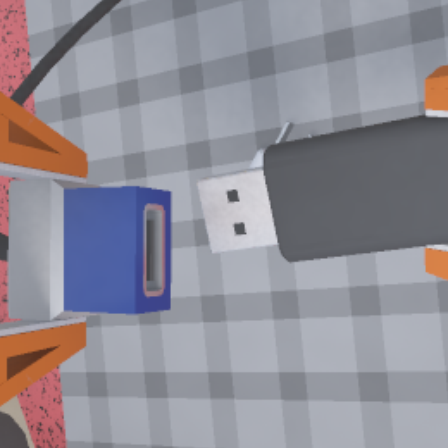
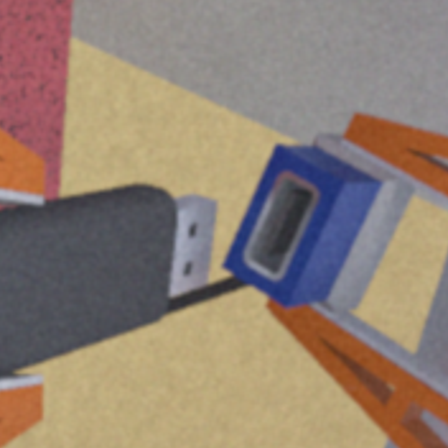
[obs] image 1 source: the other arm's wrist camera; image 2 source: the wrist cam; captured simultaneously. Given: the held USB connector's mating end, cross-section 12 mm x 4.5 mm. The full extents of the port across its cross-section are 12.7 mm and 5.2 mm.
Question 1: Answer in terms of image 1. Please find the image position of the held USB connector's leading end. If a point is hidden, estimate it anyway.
(208,214)
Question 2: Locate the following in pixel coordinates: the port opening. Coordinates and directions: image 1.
(154,250)
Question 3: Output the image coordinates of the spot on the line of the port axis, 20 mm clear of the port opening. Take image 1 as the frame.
(276,250)
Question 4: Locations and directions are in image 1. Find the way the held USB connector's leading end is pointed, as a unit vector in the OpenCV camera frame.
[-0.88, 0.13, 0.46]
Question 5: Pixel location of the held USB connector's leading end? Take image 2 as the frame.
(200,239)
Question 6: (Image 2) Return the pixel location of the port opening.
(280,226)
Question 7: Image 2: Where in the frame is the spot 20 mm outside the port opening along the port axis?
(205,231)
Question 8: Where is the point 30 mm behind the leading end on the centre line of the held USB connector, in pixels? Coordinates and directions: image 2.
(55,277)
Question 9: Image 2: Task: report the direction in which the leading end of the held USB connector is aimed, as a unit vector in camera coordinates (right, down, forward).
[0.59, -0.17, 0.79]
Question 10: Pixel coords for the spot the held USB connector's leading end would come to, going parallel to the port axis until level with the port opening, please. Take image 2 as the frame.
(222,237)
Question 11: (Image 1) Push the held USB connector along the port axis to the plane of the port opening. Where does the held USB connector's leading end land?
(175,215)
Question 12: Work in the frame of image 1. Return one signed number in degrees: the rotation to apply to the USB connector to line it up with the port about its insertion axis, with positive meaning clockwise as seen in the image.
14
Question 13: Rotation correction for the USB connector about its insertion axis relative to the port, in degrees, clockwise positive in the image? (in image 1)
+14
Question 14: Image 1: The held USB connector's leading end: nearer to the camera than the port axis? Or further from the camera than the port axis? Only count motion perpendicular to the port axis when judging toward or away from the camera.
further
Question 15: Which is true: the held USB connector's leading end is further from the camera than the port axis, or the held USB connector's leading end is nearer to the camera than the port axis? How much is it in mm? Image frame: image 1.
further, 8 mm
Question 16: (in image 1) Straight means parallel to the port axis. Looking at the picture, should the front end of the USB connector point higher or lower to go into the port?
higher
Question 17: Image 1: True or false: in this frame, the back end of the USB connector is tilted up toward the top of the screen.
True
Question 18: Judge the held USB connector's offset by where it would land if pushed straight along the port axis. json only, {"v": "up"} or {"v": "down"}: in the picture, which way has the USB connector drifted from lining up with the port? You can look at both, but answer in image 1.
{"v": "up"}
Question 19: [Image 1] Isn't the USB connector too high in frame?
Yes
